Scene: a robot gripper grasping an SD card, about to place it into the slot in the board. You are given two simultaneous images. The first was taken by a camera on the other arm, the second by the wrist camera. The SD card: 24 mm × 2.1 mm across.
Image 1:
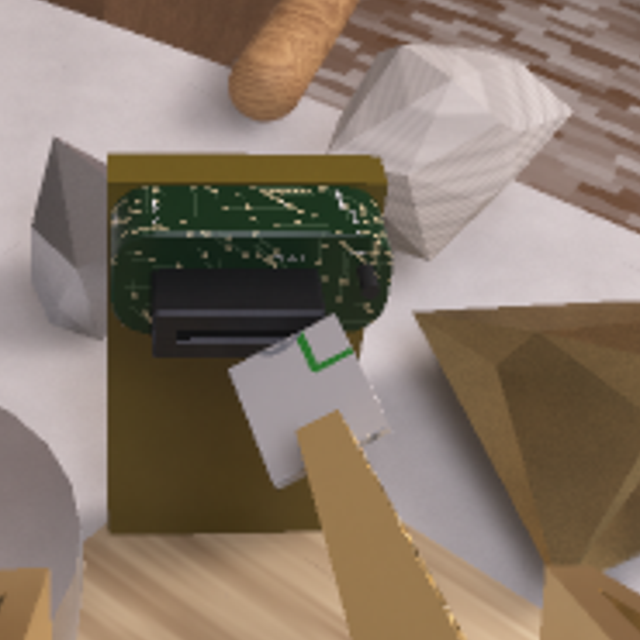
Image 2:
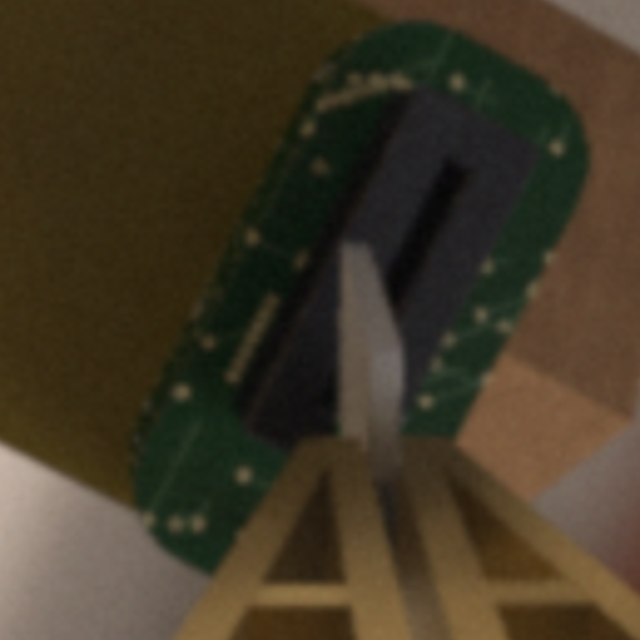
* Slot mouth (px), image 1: (239, 336)
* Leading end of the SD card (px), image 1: (282, 343)
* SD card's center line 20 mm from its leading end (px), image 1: (313, 413)
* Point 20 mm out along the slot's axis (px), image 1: (247, 406)
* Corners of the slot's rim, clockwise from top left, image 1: (178, 332), (300, 331), (298, 340), (177, 341)
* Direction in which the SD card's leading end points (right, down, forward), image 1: [-0.24, -0.72, 0.65]
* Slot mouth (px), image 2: (394, 288)
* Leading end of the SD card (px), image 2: (352, 379)
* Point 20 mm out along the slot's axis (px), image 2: (443, 310)
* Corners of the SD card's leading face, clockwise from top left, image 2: (341, 242), (366, 242), (361, 508), (337, 508)
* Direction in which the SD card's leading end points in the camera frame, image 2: [0.00, -0.26, 0.97]
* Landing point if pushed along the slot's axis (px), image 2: (348, 375)
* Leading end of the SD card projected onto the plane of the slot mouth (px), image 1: (281, 336)
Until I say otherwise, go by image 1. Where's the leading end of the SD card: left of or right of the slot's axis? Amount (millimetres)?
Right, 8.4 mm
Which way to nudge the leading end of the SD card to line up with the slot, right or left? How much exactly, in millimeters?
Left, 8.4 mm
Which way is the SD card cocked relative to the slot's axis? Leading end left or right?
Left
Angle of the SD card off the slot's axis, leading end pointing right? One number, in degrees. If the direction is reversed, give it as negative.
-11
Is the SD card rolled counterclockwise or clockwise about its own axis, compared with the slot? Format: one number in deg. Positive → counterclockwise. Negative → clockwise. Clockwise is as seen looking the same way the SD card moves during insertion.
28
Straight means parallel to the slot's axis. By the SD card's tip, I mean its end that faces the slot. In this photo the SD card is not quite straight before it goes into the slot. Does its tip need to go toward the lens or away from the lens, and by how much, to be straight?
Away from the lens, 2°
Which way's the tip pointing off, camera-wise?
Toward the camera.
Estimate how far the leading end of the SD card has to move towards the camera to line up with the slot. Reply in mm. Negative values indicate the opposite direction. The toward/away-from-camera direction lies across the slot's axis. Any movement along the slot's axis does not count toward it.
1.6
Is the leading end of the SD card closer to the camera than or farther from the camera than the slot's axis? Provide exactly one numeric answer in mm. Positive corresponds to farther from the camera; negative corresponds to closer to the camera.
1.6
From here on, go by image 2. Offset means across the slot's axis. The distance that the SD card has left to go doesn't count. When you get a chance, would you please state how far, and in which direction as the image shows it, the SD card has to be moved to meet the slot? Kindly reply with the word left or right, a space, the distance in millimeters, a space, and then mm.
right 4.1 mm
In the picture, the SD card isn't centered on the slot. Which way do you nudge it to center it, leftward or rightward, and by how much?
Rightward, 4.1 mm
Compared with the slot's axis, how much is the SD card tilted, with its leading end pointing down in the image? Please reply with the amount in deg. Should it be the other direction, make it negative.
-10
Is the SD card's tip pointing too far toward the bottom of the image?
No
